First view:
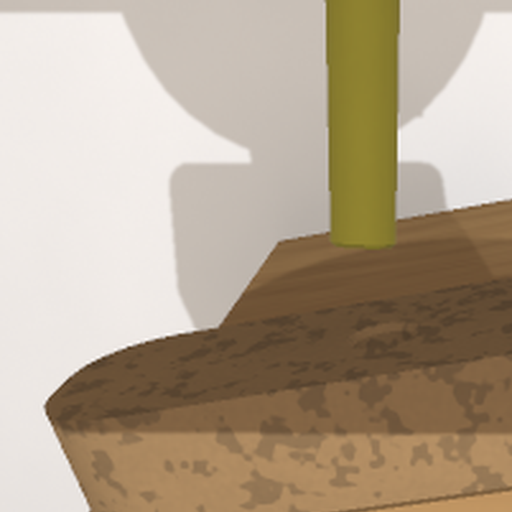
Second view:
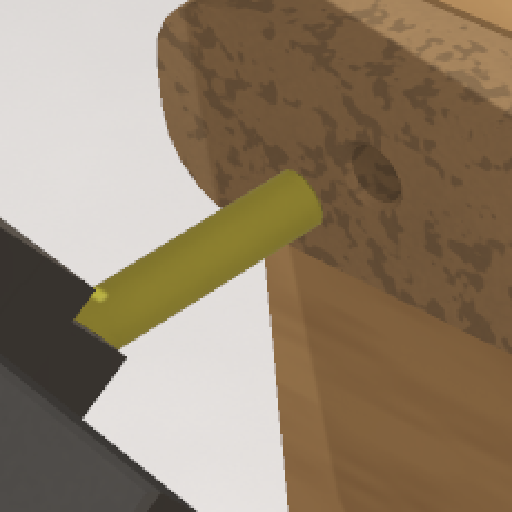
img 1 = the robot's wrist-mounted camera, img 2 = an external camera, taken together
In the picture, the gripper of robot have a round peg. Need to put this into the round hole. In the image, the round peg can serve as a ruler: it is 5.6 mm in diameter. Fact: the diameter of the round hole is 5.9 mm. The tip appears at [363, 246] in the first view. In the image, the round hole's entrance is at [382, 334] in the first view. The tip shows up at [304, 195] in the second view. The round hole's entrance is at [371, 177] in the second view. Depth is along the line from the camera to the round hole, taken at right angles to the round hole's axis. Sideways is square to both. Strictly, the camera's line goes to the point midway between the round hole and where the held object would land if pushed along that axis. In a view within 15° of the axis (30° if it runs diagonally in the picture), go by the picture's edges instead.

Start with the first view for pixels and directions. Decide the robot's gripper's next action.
Swing the round peg's tail end 12° left and 6° toward the camera, pivoting on its tip. Shift the round peg 0.28 cm away from the camera. Then push it straight in.
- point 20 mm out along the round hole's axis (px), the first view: [335, 86]
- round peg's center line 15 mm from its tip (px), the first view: [362, 32]
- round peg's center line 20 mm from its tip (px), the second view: [116, 312]
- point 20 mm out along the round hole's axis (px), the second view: [215, 285]
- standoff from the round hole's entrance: 0.85 cm
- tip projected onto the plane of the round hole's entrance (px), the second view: [369, 151]
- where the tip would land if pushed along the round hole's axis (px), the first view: [381, 344]
